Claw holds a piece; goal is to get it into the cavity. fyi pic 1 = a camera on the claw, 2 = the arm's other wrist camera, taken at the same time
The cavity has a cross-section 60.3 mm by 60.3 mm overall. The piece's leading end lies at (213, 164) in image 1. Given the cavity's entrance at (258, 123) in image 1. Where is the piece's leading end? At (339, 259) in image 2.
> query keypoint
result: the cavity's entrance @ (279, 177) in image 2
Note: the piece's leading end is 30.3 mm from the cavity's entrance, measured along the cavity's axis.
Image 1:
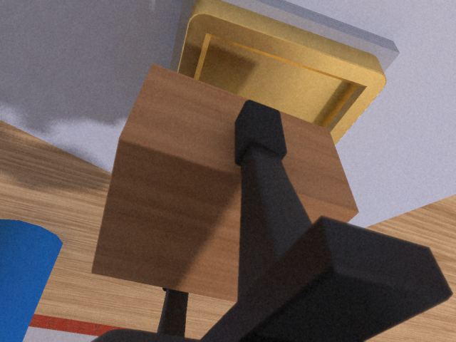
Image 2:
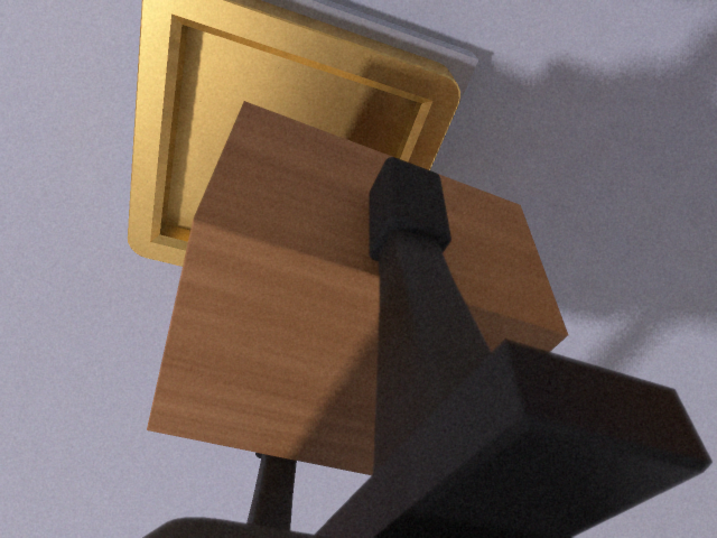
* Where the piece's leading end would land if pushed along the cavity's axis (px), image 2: (341, 198)
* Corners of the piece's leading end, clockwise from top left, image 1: (152, 62), (328, 129), (252, 228), (120, 192)
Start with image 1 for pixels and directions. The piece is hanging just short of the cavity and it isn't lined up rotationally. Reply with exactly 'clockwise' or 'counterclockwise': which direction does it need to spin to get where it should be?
counterclockwise
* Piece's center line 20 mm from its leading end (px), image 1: (210, 205)
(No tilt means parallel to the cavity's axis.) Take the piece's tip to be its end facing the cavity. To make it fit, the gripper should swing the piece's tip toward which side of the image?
Right
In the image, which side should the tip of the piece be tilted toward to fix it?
Right
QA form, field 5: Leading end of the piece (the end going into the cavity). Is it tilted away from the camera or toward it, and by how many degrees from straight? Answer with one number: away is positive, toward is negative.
7°
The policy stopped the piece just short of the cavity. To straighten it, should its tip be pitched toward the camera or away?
Its tip should be pitched toward the camera.
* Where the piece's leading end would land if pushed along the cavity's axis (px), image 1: (219, 110)
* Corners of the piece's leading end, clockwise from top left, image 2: (244, 100), (520, 204), (399, 359), (191, 303)
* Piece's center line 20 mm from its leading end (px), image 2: (334, 324)
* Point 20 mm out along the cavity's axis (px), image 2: (270, 213)
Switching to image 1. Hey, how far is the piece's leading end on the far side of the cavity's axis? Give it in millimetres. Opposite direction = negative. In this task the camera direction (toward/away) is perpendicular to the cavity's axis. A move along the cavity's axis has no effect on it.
-6
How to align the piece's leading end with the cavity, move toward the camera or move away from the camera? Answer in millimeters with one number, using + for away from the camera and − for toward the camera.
6
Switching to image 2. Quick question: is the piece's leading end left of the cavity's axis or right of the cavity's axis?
Right
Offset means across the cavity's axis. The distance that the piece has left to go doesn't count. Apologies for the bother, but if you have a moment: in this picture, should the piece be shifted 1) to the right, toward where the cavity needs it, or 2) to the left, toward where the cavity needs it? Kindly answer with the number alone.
2
